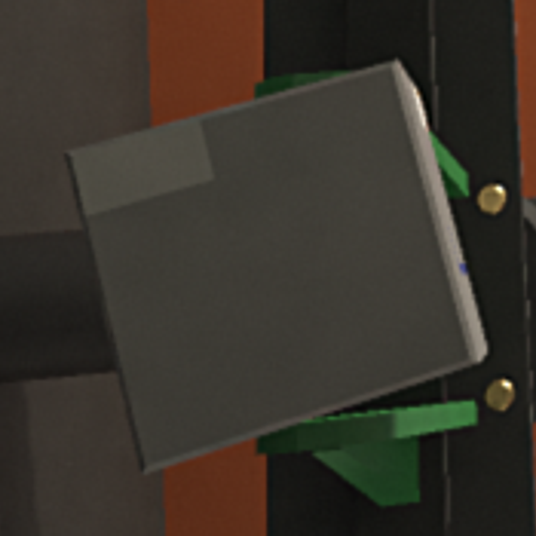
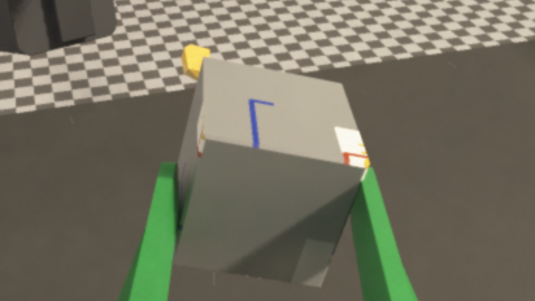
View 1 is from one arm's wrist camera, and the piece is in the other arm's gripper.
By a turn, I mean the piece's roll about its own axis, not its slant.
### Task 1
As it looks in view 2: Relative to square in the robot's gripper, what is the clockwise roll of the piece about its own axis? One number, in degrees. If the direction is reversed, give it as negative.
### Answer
+13
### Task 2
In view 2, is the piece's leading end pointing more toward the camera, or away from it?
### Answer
away
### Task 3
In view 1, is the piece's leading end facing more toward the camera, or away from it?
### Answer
toward
